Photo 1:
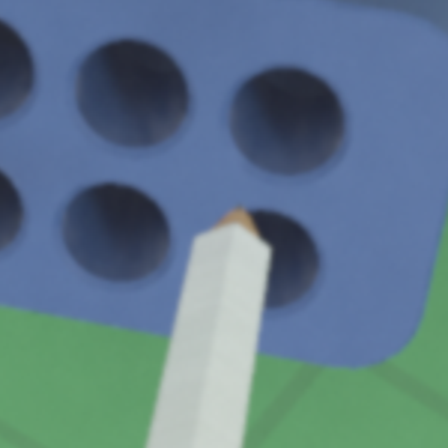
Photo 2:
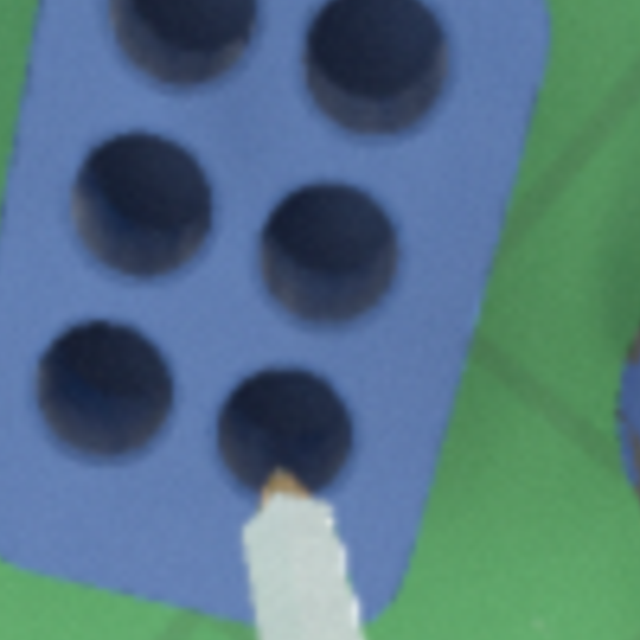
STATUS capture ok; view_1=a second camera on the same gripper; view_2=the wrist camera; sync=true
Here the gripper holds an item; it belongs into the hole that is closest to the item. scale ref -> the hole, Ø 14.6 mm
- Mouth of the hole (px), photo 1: x=285, y=125
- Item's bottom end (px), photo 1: x=239, y=208
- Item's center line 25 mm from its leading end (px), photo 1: x=223, y=294
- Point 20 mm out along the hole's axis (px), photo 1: x=266, y=199
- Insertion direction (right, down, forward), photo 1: [0.17, -0.60, 0.78]
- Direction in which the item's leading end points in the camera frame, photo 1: [0.11, -0.51, 0.85]
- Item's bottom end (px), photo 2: x=278, y=473
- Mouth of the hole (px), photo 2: x=284, y=436
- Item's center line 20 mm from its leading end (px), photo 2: x=295, y=554
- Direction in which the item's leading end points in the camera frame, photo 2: [-0.11, -0.52, 0.85]
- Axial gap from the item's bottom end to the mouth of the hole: 22.3 mm
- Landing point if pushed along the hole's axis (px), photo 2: x=285, y=411
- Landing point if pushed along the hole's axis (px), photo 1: x=263, y=125
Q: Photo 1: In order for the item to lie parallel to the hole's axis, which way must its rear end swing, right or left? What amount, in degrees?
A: 2° left
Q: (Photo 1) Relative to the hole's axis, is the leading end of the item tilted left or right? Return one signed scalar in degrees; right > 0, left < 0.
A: -2
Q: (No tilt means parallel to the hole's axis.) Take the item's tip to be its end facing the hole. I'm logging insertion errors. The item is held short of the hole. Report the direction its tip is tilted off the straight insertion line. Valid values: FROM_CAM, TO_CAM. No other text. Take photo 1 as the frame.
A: FROM_CAM
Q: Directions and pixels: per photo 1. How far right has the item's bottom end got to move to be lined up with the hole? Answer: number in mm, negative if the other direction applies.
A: +2.7
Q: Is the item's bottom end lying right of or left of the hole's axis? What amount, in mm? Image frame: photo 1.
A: 2.7 mm left
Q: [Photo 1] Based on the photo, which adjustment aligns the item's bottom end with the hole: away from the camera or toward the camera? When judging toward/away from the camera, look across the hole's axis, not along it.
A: Toward
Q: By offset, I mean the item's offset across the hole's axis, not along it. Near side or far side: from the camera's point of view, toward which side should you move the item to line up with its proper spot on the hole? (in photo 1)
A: Near side
